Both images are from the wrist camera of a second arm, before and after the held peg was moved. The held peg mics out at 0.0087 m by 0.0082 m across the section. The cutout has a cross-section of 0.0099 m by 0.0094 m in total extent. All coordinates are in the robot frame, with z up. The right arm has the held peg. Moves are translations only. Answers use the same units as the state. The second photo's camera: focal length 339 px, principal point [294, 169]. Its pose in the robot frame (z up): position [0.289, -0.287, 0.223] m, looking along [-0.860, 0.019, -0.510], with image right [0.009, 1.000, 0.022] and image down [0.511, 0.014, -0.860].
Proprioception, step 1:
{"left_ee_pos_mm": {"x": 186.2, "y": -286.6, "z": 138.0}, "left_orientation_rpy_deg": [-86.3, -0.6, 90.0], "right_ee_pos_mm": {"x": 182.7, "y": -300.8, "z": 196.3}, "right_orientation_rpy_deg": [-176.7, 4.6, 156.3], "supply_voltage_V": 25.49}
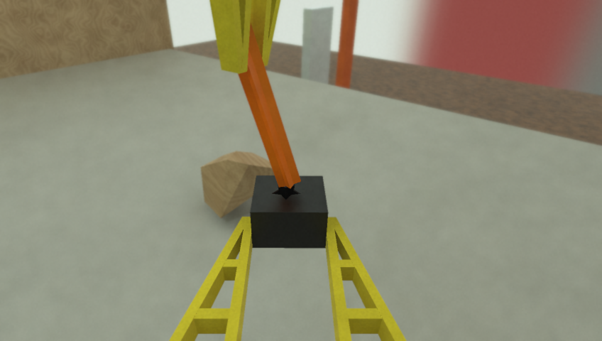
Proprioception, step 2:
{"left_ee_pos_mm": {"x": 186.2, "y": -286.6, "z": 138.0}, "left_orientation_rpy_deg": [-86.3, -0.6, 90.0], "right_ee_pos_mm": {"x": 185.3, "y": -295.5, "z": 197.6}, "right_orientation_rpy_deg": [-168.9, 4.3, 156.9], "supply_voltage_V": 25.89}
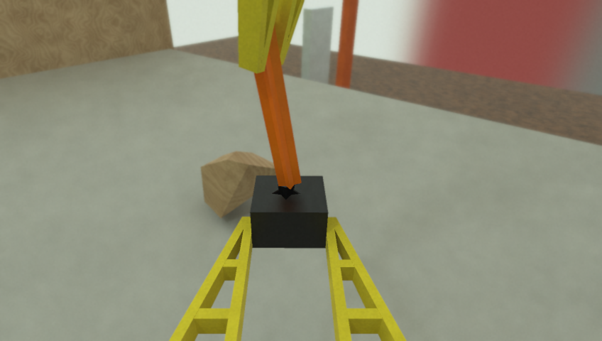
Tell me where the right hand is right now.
{"x": 185.3, "y": -295.5, "z": 197.6}

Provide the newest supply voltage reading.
25.89 V
